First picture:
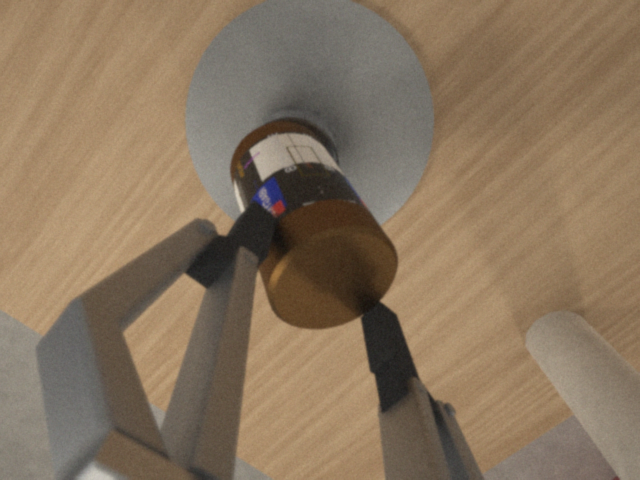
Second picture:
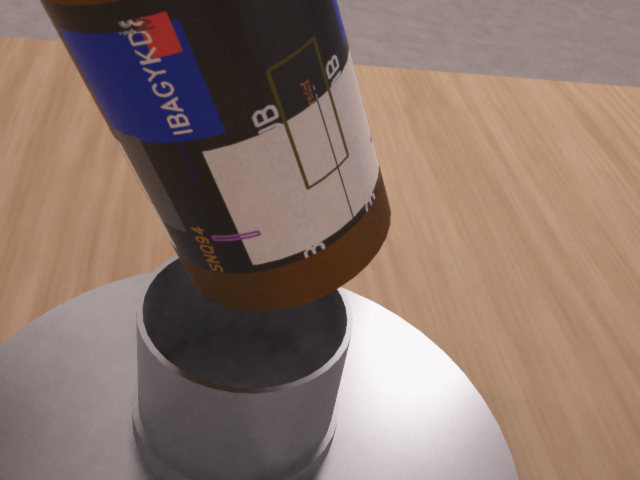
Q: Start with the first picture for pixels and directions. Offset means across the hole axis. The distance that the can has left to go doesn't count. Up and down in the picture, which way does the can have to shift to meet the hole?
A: Down
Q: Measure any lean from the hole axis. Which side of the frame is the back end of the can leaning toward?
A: Right
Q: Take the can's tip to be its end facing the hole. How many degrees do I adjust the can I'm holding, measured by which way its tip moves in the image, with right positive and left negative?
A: 17°
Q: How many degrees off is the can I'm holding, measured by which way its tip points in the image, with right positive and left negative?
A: -17°
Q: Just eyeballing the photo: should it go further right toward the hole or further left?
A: It should go further right.
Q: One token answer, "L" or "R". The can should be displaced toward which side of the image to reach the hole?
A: R
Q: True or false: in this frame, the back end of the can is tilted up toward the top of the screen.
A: False
